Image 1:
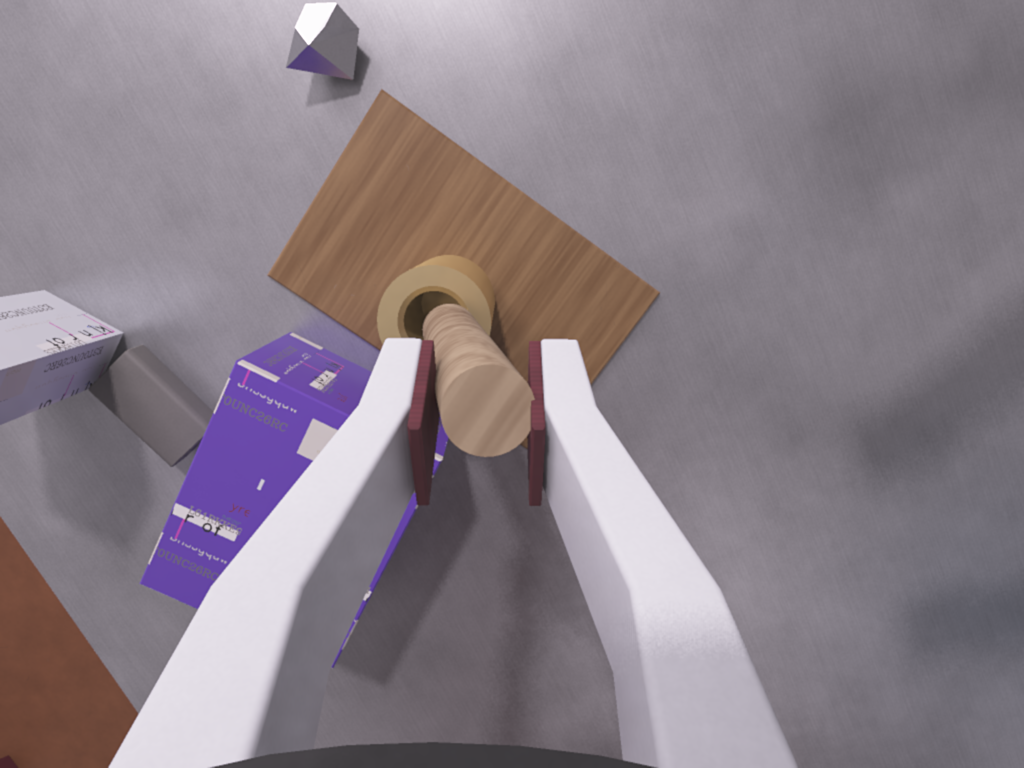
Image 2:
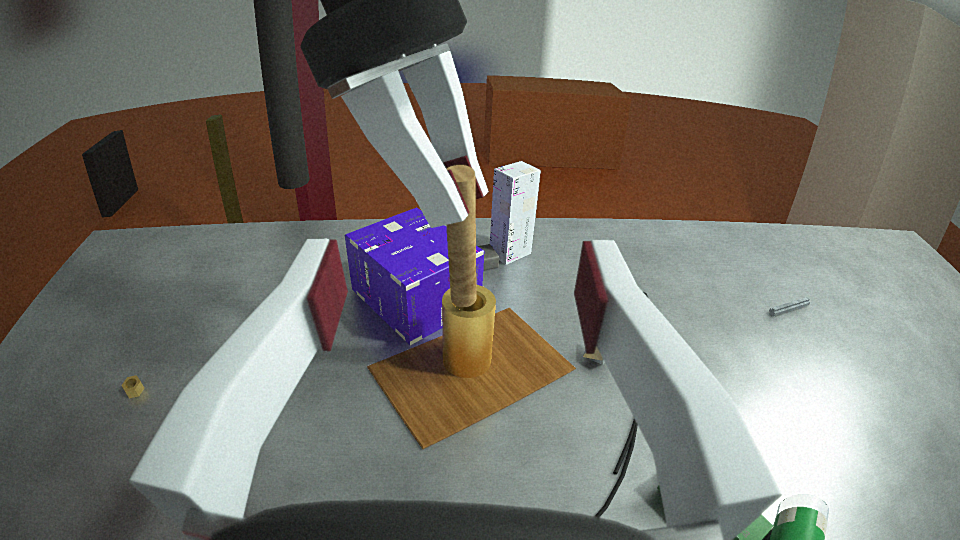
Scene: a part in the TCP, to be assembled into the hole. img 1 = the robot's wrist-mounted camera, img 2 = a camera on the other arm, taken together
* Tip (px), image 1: (449, 330)
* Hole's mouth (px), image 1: (434, 322)
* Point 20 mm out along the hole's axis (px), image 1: (426, 332)
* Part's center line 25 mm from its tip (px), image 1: (456, 344)
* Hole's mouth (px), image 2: (468, 300)
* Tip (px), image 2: (463, 297)
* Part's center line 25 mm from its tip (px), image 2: (462, 270)
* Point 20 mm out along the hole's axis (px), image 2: (469, 276)
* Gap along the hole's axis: 5.7 mm
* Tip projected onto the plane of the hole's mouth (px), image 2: (463, 304)
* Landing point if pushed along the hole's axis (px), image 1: (451, 328)
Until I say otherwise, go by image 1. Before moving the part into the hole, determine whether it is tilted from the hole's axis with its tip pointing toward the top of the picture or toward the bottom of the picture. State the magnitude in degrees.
0.7 degrees down
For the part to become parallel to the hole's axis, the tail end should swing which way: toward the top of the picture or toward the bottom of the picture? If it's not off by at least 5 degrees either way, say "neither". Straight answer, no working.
neither
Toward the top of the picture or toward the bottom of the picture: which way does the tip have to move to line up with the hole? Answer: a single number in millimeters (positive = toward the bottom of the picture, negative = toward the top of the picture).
-1.7
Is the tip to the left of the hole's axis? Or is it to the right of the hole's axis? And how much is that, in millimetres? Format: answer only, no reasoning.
5.6 mm right
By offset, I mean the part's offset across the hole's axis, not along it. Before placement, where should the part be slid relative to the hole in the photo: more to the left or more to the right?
It should be slid more to the left.
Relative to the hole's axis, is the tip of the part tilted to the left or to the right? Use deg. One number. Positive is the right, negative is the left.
-8.9
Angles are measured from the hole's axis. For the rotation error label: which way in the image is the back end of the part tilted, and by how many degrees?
Right, 8.9°
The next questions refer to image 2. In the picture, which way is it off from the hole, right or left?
left
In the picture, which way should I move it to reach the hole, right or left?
right
